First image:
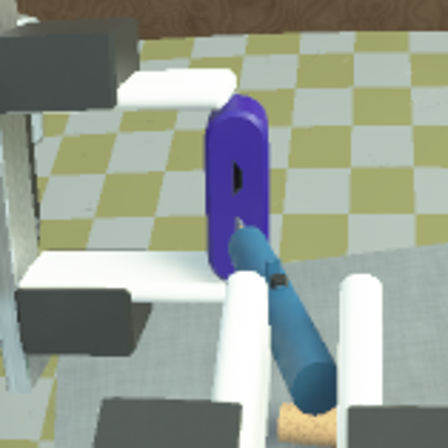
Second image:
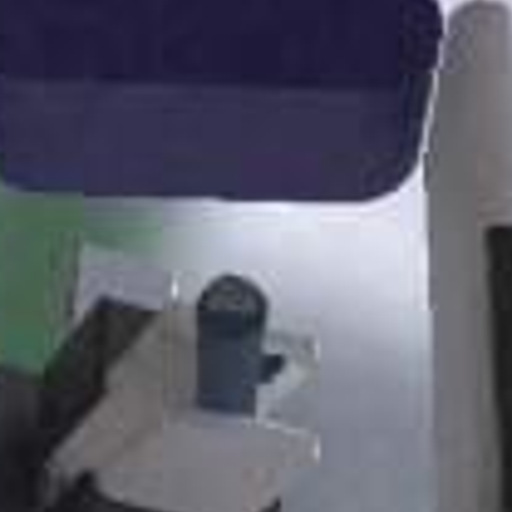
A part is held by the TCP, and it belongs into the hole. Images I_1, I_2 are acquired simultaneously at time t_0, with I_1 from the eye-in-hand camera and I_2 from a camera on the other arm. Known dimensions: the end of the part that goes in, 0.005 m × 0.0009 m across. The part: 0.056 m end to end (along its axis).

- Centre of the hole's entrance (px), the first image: [237, 178]
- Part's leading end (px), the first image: [237, 226]
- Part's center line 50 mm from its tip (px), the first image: [306, 365]
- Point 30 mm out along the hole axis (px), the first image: [233, 231]
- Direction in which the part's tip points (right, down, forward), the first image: [-0.21, -0.46, 0.86]
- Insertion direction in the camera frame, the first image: [-0.03, -0.47, 0.88]
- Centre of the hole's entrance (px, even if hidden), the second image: [255, 140]
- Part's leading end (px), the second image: [233, 276]
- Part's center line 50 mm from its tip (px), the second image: [227, 405]
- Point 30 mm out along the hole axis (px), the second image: [248, 316]
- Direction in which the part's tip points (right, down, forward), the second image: [-0.03, -0.39, -0.92]
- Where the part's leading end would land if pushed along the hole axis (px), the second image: [236, 136]
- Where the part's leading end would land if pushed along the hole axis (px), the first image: [239, 185]
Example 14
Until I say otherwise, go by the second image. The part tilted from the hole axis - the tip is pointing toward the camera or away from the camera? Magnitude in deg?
Toward, 11 deg
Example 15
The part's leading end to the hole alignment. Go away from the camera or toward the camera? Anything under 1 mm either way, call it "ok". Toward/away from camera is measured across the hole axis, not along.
ok
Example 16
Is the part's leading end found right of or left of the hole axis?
Left
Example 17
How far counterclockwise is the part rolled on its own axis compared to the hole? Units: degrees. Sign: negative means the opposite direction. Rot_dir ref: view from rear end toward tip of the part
0
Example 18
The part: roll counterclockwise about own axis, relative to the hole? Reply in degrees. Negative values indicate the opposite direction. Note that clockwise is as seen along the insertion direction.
0
